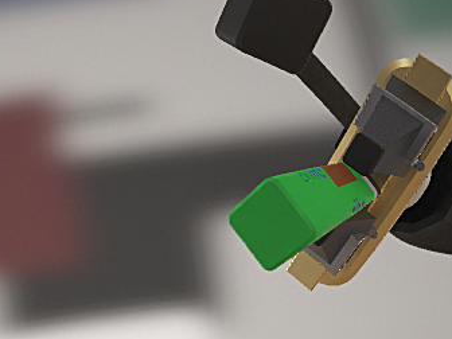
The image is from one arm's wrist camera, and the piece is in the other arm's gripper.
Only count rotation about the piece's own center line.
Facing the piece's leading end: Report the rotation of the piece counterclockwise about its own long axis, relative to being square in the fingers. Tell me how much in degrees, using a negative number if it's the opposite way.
-17

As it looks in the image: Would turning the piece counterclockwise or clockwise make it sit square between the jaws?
Counterclockwise

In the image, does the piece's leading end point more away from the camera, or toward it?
Toward

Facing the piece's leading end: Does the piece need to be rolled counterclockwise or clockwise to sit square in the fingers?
Counterclockwise
